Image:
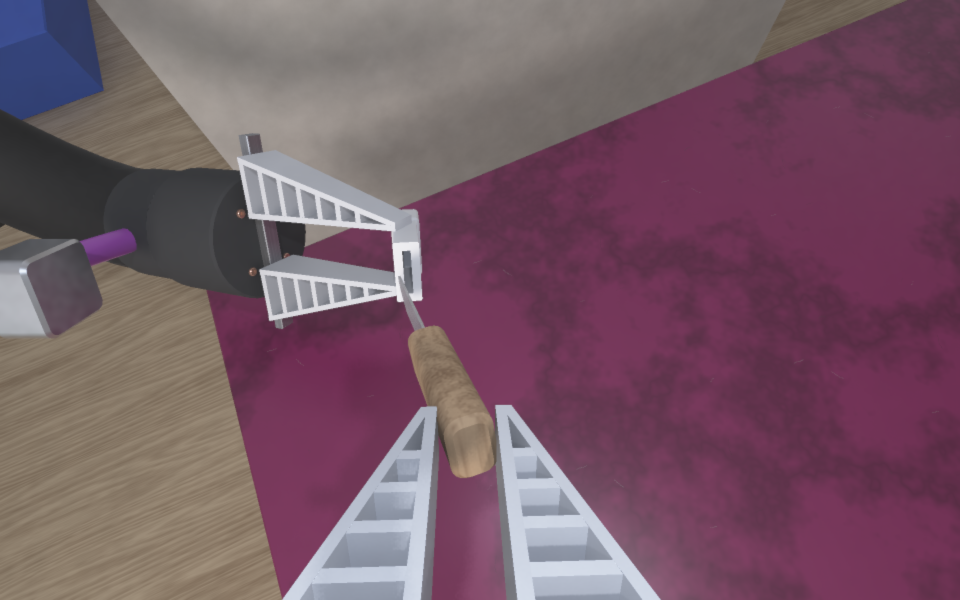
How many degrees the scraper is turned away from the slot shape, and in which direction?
8.3° counterclockwise
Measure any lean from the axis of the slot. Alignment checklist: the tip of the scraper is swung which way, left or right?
left
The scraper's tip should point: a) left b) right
b
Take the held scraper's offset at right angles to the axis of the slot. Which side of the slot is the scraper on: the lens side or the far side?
the far side
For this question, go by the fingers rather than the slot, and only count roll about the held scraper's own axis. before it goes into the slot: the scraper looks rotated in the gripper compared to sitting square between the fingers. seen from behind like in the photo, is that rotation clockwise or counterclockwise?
counterclockwise
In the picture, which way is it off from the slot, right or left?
left
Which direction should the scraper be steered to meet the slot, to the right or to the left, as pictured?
It should be steered to the right.
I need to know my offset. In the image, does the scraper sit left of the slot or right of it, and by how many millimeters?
Left of it, 3.5 mm
